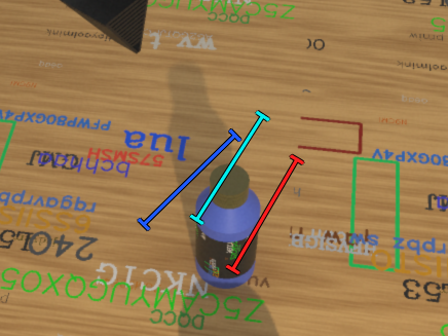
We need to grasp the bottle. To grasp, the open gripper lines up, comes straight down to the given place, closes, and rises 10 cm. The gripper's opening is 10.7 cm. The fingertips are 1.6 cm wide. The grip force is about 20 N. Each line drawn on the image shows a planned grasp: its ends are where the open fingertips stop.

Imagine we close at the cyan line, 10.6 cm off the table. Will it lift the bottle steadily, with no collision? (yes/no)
yes
